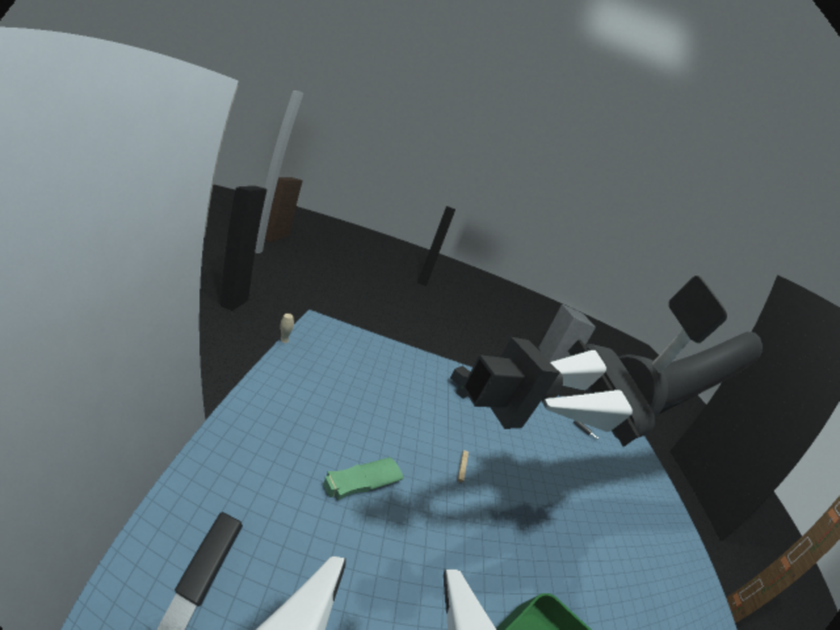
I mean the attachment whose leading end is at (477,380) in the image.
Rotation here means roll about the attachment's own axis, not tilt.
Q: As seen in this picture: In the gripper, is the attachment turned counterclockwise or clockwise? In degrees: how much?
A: 14 deg counterclockwise
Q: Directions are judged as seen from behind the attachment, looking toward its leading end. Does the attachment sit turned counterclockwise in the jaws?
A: no
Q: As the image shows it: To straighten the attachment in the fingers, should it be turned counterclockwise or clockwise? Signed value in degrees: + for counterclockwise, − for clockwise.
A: -14
